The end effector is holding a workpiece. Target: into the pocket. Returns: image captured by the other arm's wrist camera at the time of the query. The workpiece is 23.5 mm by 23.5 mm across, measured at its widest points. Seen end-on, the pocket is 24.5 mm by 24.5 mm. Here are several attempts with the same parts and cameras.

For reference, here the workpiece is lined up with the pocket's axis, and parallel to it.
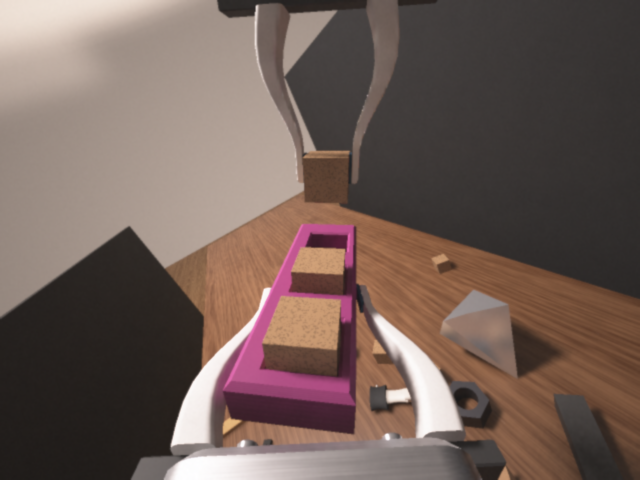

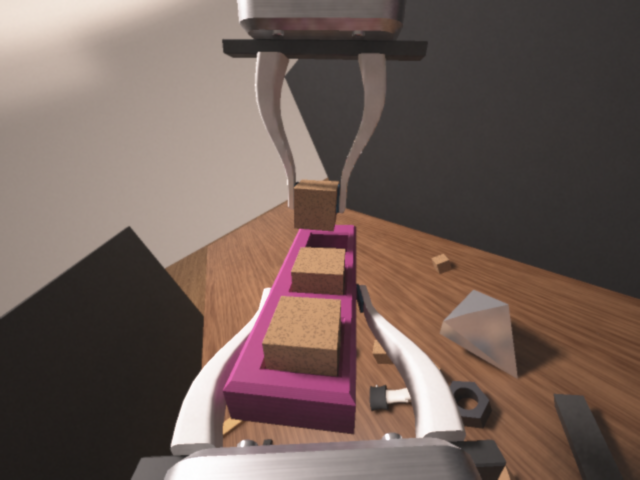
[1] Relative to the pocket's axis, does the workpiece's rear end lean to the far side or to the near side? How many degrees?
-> Far side, 2 deg
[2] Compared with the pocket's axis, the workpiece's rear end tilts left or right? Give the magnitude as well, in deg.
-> Right, 3 deg
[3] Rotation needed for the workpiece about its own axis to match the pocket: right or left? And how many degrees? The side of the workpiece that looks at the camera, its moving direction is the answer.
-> 0 deg
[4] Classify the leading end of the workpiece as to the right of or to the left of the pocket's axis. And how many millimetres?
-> Left, 7.3 mm
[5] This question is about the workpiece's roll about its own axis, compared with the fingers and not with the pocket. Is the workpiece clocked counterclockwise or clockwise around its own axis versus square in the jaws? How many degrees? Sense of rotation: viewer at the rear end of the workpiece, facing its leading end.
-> 0 deg
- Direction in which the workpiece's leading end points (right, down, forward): [-0.04, 0.91, 0.42]
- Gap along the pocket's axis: 11.8 mm

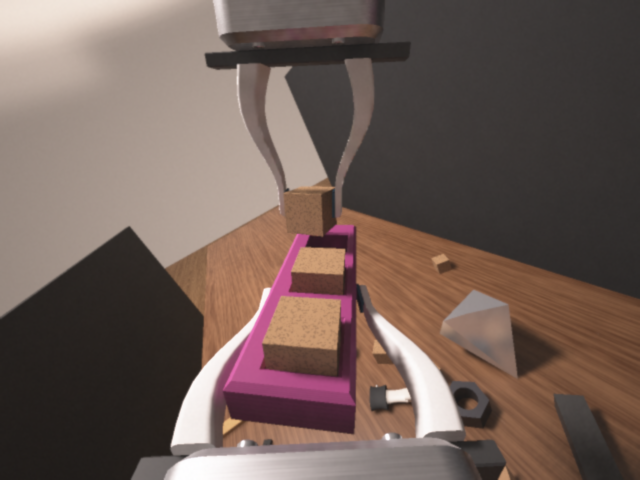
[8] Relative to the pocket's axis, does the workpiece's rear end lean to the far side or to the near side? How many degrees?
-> Far side, 6 deg
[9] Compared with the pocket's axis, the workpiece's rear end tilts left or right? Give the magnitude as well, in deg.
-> Left, 1 deg
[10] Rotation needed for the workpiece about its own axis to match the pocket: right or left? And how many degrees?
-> Right, 16 deg
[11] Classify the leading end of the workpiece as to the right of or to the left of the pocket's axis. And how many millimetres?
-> Left, 9.6 mm
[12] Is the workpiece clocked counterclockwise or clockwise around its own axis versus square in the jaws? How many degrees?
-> Clockwise, 16 deg
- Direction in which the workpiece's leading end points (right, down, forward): [0.05, 0.93, 0.36]
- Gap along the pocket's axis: 8.6 mm

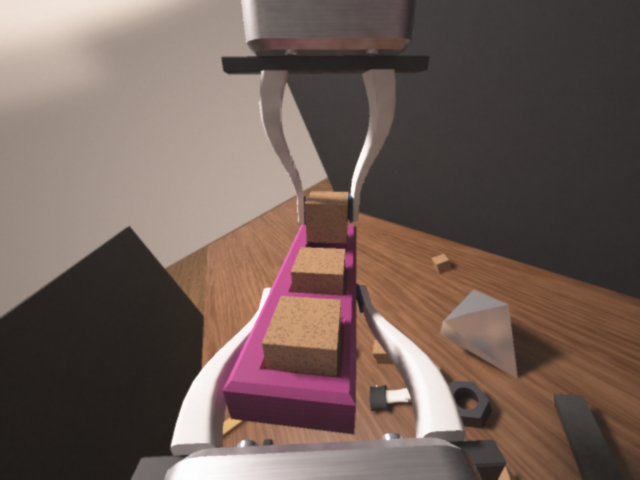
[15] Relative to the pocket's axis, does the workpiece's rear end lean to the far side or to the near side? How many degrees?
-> 0 deg
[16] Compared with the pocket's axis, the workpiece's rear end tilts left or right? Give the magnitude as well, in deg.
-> 0 deg
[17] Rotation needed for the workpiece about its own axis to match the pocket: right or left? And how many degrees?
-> 0 deg
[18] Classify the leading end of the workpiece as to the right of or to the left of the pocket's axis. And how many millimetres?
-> 0.0 mm
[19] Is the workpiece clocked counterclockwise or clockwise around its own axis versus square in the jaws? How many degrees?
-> Clockwise, 13 deg
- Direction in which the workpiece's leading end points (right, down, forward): [0.02, 0.89, 0.45]
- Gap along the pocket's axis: 4.8 mm

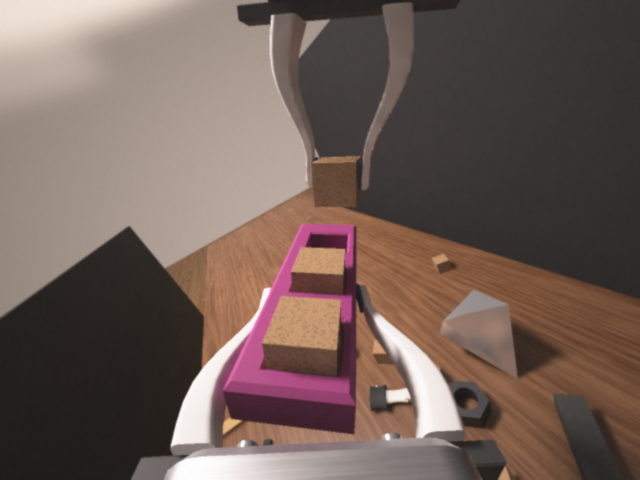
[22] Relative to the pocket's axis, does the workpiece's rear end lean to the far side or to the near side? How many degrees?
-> Far side, 3 deg
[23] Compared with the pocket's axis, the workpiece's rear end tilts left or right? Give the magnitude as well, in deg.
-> Left, 2 deg
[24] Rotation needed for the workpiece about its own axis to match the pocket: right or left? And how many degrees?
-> Right, 7 deg
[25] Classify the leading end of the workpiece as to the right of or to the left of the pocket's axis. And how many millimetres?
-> Right, 6.4 mm
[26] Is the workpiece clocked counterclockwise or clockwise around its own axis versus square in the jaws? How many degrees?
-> 0 deg
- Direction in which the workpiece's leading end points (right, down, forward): [0.06, 0.92, 0.40]
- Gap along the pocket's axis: 26.1 mm

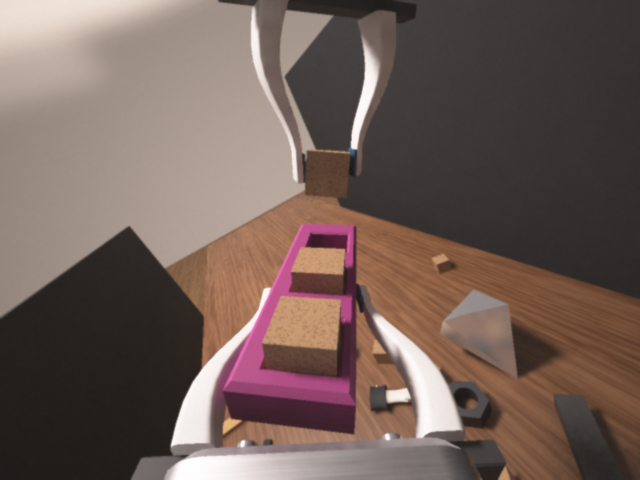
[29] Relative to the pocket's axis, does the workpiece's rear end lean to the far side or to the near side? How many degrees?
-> Far side, 6 deg
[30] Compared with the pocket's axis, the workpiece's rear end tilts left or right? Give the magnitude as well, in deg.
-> Right, 5 deg
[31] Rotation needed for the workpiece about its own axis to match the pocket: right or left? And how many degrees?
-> Left, 2 deg
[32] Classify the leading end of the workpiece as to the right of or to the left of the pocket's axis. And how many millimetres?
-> Left, 0.7 mm
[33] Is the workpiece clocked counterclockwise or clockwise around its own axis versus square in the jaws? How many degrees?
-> Clockwise, 29 deg
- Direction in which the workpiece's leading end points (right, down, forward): [-0.06, 0.93, 0.35]
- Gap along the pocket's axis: 29.7 mm

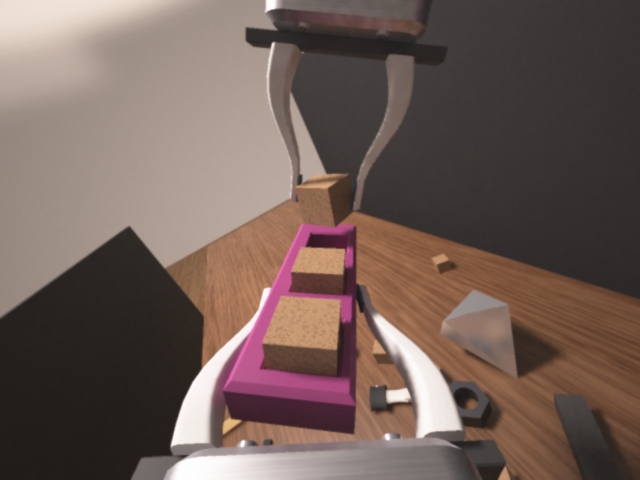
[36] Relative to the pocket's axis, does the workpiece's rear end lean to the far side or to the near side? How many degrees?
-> Near side, 2 deg
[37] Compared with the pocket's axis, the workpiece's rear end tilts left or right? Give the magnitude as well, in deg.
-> Left, 10 deg
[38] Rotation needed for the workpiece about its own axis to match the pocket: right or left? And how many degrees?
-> Right, 28 deg
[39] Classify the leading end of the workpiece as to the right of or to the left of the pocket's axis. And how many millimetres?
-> Right, 0.9 mm
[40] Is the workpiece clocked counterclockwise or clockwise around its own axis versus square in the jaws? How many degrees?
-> Clockwise, 28 deg
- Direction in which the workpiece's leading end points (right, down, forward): [0.20, 0.86, 0.47]
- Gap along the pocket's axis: 13.9 mm

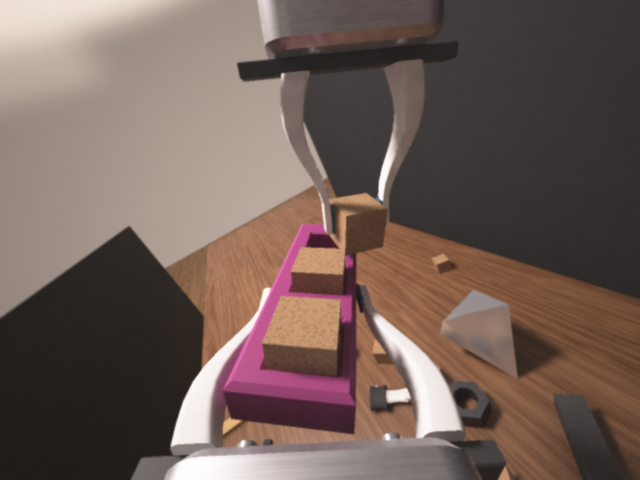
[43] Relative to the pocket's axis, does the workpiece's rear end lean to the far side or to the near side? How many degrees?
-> Near side, 5 deg
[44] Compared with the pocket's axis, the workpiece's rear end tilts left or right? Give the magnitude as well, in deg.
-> 0 deg
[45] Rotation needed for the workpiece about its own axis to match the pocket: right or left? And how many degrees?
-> Left, 26 deg
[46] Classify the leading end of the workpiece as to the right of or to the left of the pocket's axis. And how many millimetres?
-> Right, 16.5 mm
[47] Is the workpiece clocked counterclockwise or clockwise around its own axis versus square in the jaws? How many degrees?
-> Counterclockwise, 11 deg
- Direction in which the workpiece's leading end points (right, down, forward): [0.03, 0.85, 0.52]
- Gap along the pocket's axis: 4.9 mm
